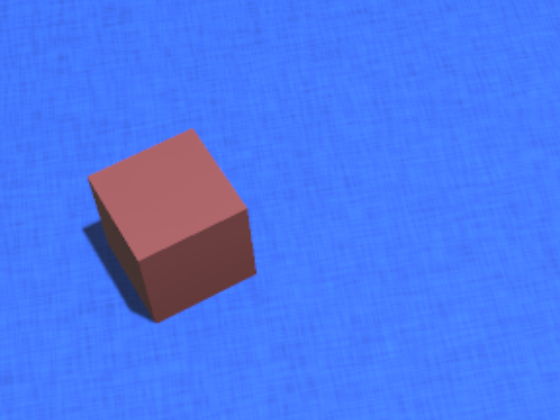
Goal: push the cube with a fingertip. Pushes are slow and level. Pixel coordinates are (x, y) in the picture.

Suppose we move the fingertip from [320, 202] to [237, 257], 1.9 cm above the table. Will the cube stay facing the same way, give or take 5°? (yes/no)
no
